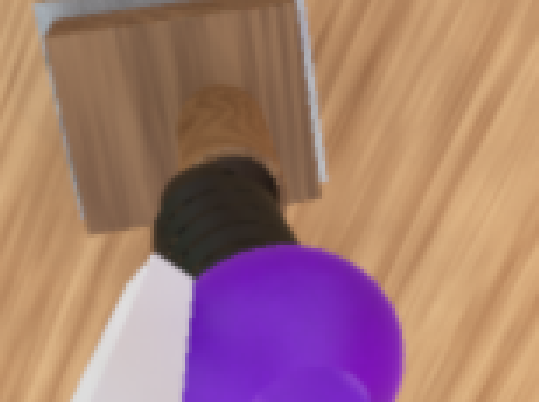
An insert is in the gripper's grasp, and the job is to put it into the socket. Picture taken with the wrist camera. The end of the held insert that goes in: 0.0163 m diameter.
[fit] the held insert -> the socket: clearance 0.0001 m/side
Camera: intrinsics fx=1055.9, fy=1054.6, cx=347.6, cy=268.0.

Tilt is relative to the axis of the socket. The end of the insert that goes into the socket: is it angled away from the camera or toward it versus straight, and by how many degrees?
Toward the camera, 9°
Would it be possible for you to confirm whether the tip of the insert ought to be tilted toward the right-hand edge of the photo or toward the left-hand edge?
It ought to be tilted toward the right-hand edge.
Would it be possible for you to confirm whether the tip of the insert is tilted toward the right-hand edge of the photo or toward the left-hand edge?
It is tilted toward the left-hand edge.
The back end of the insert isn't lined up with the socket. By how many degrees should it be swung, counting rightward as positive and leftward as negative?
-9°
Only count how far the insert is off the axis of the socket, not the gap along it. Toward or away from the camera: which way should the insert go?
Away from the camera
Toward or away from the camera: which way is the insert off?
Toward the camera
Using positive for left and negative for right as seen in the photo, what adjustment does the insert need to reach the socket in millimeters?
-5.8 mm
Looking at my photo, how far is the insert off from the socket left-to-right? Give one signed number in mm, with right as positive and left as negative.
-5.8 mm
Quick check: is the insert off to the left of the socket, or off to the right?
It's off to the left.
